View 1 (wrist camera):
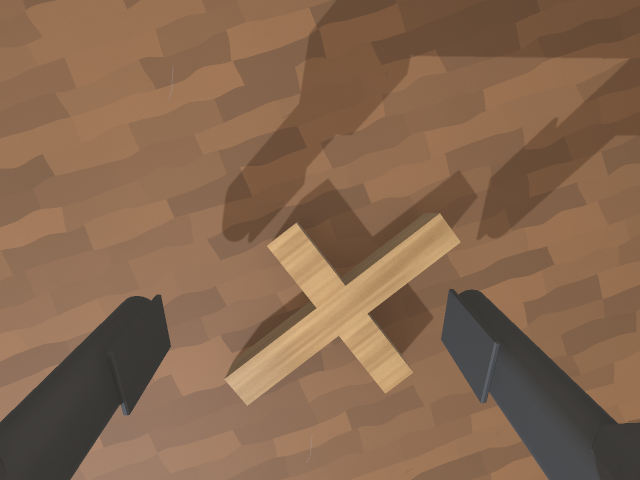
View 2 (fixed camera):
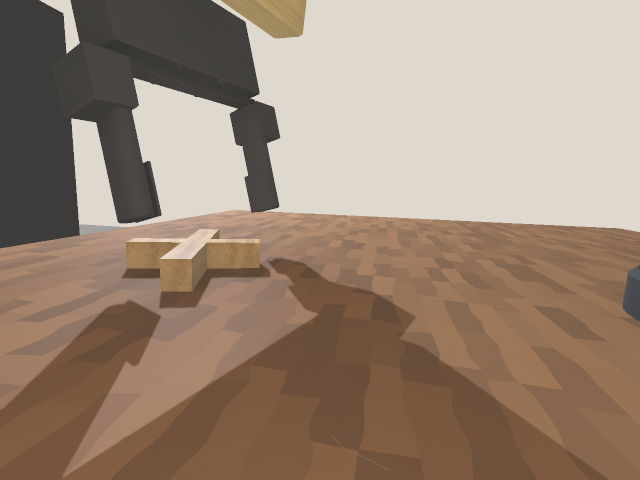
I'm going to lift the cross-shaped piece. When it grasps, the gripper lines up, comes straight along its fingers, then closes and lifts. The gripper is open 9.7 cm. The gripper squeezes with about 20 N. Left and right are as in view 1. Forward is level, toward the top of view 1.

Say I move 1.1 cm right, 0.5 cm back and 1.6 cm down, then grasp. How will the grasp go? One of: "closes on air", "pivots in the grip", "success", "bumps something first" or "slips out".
slips out

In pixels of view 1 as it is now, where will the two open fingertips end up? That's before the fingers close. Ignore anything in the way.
(212, 319) and (452, 314)

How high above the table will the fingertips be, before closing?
1.6 cm
